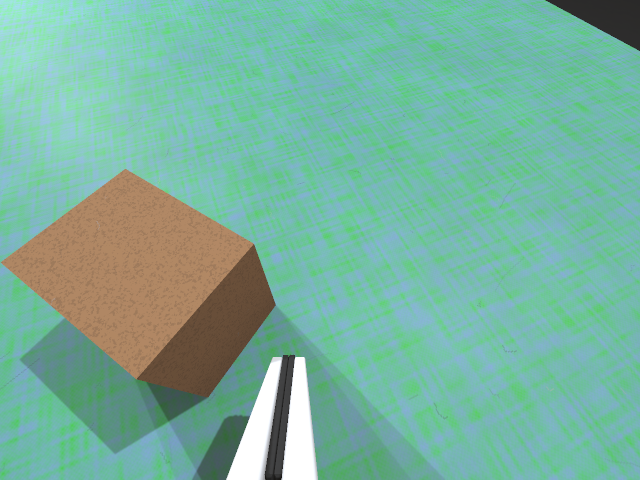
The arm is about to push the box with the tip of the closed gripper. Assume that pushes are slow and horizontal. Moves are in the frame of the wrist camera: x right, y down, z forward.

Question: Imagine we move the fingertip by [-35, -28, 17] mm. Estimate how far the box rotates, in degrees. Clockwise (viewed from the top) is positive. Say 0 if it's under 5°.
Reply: -11

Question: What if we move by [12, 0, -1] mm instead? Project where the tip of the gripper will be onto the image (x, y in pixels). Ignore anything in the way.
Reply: [325, 371]

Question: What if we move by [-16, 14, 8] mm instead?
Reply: [249, 398]

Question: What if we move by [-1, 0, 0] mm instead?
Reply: [285, 370]

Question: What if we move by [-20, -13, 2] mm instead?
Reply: [233, 330]

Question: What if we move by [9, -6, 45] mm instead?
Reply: [318, 318]

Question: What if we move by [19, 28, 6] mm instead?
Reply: [343, 442]
